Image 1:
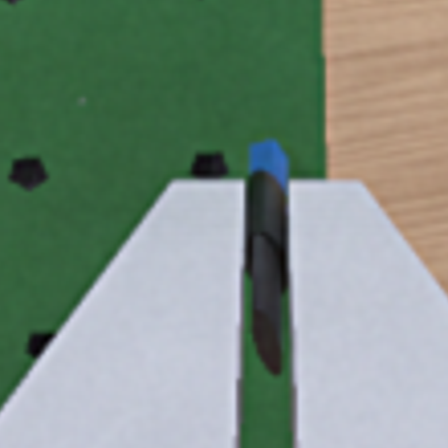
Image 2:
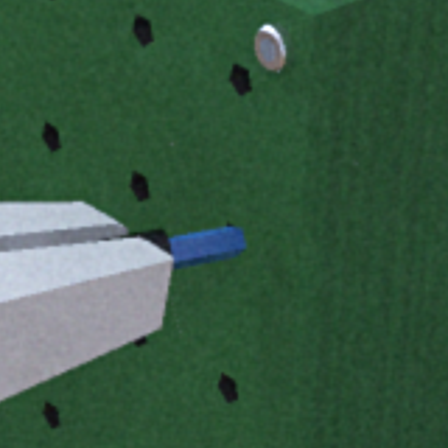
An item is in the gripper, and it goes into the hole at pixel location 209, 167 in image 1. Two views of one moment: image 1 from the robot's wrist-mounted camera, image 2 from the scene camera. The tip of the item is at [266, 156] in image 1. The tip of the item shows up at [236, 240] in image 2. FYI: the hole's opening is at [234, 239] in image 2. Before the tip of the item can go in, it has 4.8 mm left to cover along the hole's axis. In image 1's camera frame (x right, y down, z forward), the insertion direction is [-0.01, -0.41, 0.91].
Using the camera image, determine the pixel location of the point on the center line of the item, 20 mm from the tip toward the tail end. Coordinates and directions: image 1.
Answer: [266, 236]

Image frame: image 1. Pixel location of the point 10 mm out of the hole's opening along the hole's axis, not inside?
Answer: [207, 219]

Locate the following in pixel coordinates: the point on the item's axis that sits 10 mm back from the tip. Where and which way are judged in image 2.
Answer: [171, 253]

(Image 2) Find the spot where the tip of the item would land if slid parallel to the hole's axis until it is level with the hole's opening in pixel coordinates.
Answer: [267, 228]

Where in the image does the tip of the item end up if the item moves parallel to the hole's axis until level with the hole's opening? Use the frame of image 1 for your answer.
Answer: [266, 132]

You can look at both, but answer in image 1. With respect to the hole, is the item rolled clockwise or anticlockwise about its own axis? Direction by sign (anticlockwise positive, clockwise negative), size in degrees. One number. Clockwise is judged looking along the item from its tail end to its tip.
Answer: 15

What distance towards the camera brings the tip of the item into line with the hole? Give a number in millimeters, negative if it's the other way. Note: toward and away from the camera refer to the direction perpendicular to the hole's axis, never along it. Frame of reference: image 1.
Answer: -4.0

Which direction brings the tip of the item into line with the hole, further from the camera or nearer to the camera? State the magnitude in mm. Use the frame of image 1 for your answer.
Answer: 4.0 mm further

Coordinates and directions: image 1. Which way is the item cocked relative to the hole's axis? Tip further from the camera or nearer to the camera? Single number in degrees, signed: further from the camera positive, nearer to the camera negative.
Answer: 9

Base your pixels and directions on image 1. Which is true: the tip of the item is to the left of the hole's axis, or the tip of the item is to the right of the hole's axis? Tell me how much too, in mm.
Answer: 5.6 mm right

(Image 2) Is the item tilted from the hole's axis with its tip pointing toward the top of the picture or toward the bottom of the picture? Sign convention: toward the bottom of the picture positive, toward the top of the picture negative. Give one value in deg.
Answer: 7

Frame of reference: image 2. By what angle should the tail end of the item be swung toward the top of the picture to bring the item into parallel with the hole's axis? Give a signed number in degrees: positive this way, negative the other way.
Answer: -7
